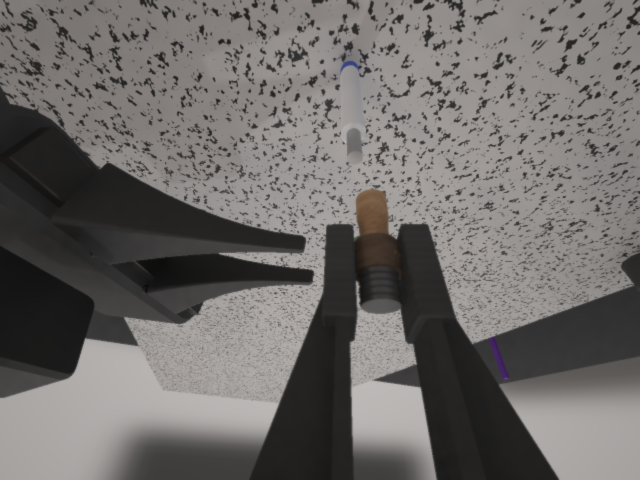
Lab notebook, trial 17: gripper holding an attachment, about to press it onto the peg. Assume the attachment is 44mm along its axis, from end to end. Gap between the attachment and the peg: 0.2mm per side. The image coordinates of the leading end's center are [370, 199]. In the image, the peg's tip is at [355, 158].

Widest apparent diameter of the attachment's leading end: 31 px
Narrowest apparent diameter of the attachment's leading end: 21 px
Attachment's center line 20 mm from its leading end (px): [374, 241]
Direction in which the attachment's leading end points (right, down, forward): [0.05, -0.81, 0.58]
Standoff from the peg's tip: 13.2 mm
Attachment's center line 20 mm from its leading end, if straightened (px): [375, 239]
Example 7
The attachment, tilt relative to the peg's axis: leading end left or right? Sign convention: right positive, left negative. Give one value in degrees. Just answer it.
0
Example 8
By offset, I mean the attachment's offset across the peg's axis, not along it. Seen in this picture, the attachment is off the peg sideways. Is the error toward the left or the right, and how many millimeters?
Toward the right, 4.6 mm
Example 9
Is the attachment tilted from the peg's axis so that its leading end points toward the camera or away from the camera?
Toward
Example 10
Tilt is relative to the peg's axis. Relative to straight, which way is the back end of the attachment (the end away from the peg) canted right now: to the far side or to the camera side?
Far side
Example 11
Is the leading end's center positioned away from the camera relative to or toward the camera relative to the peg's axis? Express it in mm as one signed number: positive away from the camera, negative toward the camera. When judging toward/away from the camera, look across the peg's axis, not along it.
10.7
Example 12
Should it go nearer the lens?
Yes
